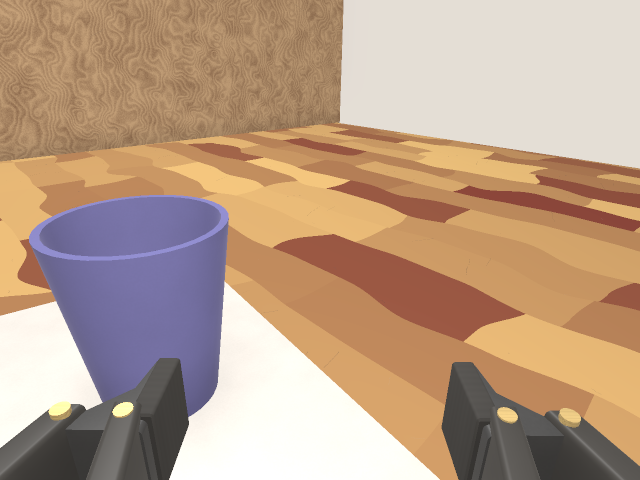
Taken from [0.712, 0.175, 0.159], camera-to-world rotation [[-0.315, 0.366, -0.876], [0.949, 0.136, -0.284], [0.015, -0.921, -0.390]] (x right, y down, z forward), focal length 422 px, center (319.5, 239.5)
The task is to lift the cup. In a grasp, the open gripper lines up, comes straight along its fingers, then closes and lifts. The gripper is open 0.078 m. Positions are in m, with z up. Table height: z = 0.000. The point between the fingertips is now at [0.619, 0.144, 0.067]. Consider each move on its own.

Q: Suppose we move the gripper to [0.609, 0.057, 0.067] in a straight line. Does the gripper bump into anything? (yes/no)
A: no

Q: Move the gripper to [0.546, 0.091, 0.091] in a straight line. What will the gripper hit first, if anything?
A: The cup

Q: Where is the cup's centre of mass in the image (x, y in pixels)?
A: [151, 315]
